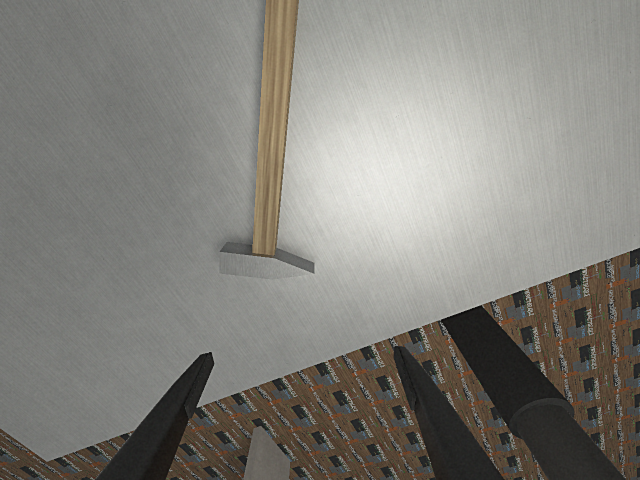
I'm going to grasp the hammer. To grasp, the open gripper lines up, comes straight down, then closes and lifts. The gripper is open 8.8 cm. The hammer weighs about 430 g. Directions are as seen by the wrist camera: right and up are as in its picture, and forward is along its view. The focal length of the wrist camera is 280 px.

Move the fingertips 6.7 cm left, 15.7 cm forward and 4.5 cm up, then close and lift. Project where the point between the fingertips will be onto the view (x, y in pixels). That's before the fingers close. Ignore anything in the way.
(248, 250)

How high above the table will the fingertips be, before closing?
1.3 cm

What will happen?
It's held firmly, and lifts cleanly.

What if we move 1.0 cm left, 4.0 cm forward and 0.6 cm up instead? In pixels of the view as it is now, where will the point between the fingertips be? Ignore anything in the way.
(291, 318)

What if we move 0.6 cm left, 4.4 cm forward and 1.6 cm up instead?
(298, 302)

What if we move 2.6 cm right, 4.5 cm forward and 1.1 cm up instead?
(348, 309)

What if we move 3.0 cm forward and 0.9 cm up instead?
(306, 318)

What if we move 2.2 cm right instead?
(348, 354)

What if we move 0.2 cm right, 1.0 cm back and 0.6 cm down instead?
(306, 375)

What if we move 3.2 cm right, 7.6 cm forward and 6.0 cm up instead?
(351, 234)
